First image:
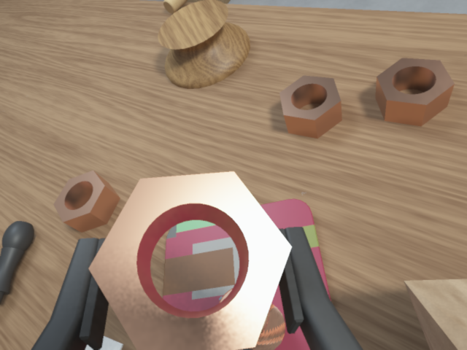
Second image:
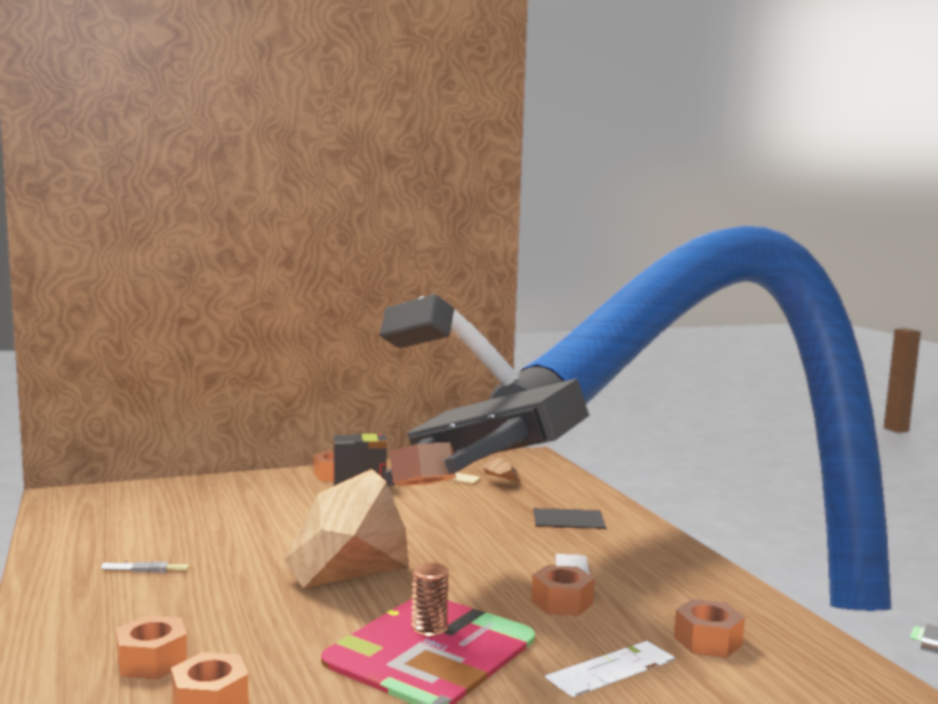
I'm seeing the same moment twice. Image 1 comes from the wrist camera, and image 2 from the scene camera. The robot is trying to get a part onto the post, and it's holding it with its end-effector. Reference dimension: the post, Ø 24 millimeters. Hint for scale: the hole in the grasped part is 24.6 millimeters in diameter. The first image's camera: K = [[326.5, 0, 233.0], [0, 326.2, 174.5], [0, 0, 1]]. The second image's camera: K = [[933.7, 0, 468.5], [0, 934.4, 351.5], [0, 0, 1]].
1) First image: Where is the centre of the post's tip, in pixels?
(241, 312)
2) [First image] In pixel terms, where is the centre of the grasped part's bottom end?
(195, 263)
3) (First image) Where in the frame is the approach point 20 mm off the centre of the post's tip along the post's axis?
(226, 303)
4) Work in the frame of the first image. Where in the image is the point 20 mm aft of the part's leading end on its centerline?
(193, 257)
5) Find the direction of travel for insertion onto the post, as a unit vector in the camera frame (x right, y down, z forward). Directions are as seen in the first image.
[0.30, 0.52, 0.80]
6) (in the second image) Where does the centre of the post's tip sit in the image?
(431, 569)
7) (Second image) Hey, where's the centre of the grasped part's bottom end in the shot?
(425, 480)
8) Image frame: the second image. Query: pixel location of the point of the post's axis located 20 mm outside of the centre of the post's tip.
(431, 540)
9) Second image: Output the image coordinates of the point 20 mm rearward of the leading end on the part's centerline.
(421, 449)
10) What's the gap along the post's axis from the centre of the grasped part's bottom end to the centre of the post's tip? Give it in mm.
59.7 mm
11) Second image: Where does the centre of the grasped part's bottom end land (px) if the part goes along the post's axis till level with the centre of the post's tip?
(423, 568)
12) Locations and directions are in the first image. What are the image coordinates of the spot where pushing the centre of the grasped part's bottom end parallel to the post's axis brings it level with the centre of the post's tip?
(251, 306)
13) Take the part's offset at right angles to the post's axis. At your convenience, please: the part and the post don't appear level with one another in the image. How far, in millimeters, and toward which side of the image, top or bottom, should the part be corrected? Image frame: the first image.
Toward the bottom, 2.5 mm
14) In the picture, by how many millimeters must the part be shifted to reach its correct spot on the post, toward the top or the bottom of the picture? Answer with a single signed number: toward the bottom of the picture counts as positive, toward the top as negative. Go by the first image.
+2.5 mm
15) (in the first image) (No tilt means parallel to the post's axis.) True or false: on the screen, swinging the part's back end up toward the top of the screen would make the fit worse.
False
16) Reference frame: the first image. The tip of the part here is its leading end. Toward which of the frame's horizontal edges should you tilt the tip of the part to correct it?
Toward the bottom edge
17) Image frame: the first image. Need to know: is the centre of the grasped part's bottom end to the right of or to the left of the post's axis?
right
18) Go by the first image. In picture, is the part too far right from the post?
Yes
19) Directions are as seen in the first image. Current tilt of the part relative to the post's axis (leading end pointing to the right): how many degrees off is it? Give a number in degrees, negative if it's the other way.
-22
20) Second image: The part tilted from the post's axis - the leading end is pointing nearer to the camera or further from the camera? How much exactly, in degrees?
nearer, 25°
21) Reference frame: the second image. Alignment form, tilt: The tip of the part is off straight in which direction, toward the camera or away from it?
The tip is off straight by 25° toward the camera.
